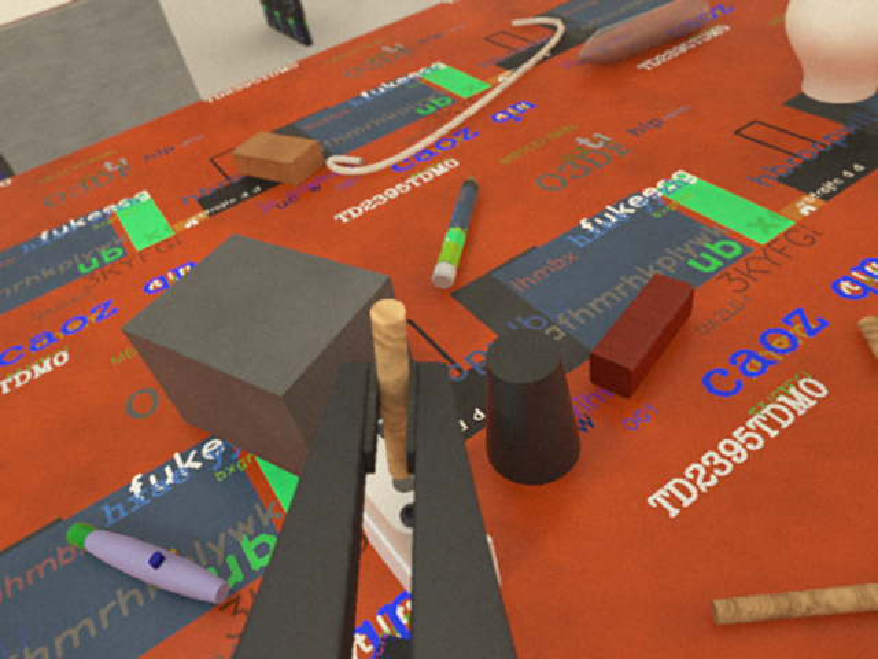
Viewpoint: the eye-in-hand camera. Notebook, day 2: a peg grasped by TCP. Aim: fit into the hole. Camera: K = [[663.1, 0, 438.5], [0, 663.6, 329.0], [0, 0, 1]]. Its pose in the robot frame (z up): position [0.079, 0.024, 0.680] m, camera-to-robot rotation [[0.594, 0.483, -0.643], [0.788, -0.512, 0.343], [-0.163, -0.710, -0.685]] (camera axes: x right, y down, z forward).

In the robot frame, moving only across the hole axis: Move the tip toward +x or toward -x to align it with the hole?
-x
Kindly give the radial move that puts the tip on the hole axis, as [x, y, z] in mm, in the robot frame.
[-1.7, 0.8, 0.0]
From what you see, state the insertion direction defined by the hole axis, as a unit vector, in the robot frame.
[0.00, 0.00, -1.00]
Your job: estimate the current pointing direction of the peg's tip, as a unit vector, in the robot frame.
[-0.15, -0.09, -0.98]
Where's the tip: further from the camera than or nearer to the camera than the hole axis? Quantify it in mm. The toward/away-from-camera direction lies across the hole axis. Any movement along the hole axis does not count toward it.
Nearer, 2 mm
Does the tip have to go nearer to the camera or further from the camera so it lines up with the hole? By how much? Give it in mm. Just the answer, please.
Further, 2 mm
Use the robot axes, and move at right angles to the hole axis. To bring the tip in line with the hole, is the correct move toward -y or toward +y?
+y
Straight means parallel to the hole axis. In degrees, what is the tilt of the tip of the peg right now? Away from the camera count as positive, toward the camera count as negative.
+6.9°
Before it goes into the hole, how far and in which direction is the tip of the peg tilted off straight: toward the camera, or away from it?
6.9° away from the camera
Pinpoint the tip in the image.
(400,467)
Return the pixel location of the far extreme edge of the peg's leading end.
(397,457)
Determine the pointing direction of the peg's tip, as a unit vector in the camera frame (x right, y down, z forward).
[0.00, 0.67, 0.74]
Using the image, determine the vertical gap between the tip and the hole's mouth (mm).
8 mm
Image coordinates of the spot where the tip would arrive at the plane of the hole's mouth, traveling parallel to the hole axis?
(407,486)
